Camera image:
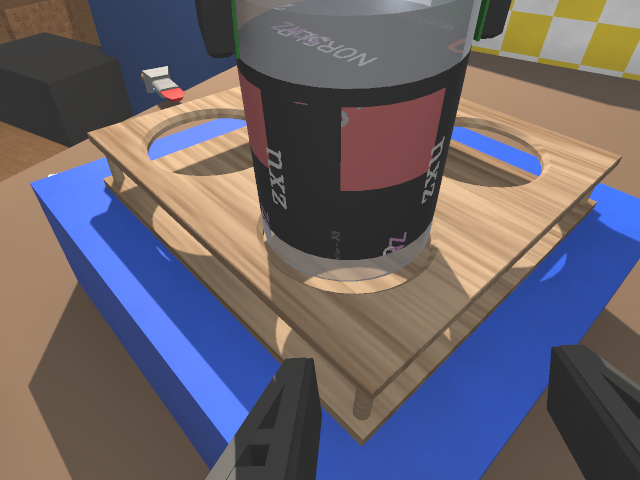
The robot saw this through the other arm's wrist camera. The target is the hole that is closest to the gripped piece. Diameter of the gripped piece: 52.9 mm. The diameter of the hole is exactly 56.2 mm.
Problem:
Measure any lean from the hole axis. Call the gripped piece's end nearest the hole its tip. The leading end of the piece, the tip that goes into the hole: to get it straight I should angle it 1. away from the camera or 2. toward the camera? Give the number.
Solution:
2
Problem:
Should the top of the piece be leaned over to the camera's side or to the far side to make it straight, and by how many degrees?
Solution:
To the far side, 5 degrees.
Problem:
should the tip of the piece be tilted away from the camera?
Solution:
no
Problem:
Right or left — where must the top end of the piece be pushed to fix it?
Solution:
It must be pushed to the right.
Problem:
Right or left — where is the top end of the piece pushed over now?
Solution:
It is pushed over to the left.
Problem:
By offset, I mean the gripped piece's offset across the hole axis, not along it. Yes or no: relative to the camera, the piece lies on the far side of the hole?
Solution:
No
